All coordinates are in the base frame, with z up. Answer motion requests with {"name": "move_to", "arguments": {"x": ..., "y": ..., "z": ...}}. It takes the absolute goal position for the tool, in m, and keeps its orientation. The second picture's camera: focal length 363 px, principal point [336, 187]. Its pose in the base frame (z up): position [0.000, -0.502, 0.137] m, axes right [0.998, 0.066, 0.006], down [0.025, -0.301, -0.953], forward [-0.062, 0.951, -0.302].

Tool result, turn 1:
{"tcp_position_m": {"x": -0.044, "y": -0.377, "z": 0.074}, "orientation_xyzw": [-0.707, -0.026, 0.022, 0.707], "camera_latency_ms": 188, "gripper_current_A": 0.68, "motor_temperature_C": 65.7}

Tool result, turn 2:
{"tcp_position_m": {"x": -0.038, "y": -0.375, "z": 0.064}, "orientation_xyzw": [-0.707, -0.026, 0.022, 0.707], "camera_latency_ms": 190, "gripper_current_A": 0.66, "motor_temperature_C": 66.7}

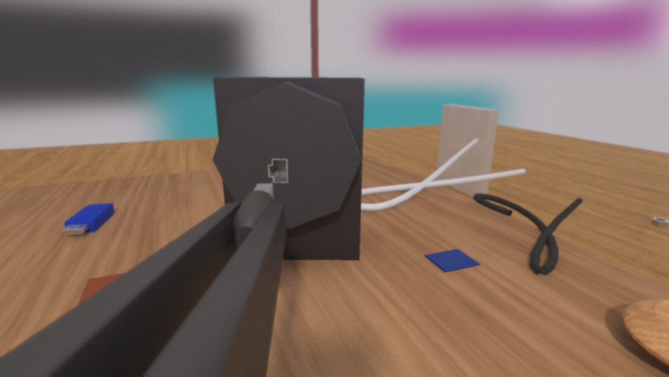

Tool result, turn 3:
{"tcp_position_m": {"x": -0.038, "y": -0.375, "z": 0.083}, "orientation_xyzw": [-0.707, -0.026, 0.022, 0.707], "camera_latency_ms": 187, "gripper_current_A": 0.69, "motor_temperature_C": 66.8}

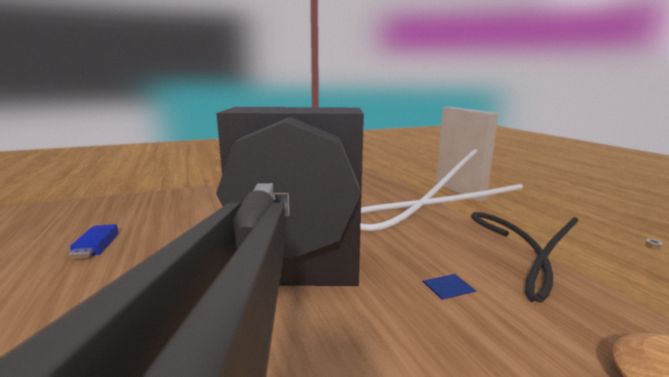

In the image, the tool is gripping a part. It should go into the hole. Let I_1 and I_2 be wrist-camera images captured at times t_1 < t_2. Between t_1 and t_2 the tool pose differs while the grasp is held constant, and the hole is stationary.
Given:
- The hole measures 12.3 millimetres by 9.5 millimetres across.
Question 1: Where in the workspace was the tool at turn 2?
{"x": -0.038, "y": -0.375, "z": 0.064}

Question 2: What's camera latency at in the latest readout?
187 ms
